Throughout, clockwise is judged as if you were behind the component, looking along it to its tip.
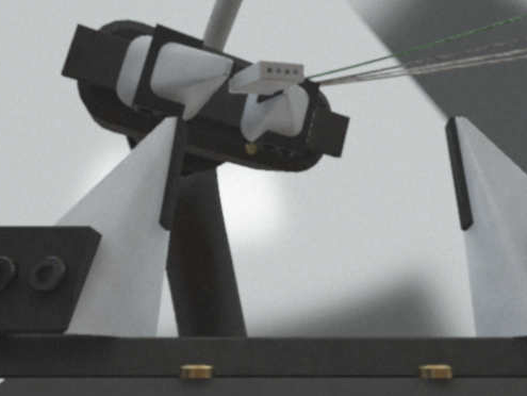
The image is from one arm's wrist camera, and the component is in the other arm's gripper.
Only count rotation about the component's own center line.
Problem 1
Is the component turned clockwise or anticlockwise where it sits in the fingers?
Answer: Clockwise
